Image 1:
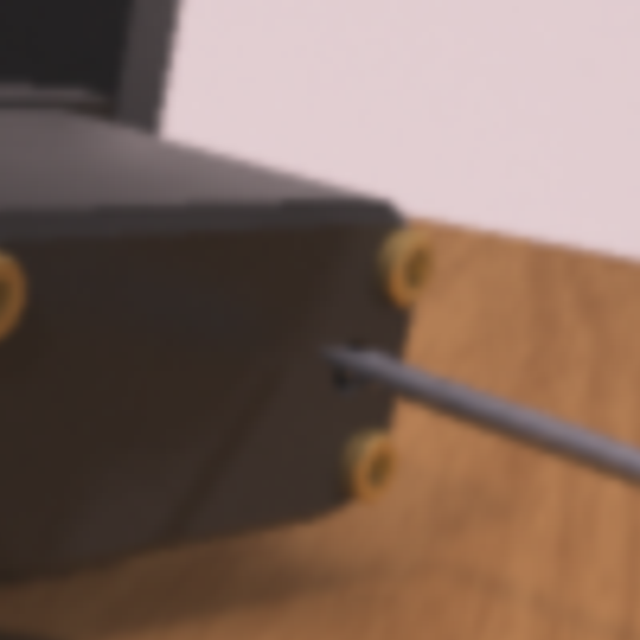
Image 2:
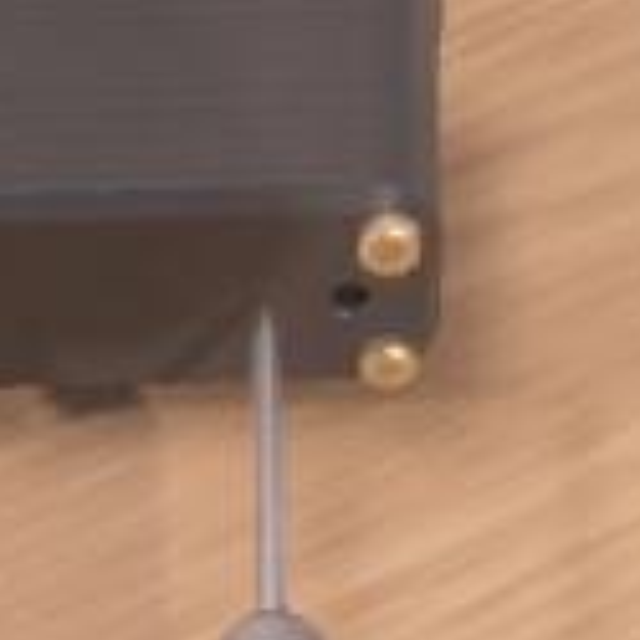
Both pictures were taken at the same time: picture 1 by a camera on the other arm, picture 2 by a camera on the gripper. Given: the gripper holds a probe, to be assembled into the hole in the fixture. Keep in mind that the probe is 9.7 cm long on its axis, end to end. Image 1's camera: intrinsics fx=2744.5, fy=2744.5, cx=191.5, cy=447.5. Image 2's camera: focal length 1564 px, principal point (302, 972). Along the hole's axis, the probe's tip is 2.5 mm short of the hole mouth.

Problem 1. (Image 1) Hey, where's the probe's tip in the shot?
(321, 352)
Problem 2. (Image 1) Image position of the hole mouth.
(352, 367)
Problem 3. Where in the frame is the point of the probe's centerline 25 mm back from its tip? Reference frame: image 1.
(586, 449)
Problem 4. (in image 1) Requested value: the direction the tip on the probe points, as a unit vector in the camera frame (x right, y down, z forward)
[-0.77, -0.31, 0.55]
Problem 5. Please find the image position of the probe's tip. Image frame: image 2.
(267, 306)
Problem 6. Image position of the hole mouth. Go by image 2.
(350, 301)
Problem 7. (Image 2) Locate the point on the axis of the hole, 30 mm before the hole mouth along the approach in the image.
(350, 552)
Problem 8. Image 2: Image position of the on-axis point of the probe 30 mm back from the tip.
(270, 568)
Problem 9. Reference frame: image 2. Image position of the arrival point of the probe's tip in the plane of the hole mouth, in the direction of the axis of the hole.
(267, 286)
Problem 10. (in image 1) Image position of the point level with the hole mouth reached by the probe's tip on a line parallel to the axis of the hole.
(297, 344)
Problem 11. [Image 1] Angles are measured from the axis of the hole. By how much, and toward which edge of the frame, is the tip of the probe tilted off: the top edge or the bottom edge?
2.0° toward the top edge
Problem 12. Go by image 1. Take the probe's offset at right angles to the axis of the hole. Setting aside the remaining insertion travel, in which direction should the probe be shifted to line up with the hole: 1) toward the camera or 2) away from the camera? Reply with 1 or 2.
2
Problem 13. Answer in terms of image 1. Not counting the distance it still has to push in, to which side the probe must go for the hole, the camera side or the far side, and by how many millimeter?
To the far side, 9 mm.
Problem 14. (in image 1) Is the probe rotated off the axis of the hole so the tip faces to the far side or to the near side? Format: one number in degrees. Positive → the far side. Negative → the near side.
-1.8
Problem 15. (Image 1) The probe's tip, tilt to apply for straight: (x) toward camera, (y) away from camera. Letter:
y
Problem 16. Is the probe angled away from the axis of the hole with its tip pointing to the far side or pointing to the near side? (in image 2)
Near side
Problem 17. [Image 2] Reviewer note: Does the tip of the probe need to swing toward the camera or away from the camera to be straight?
The tip needs to swing 2.3° away from the camera.
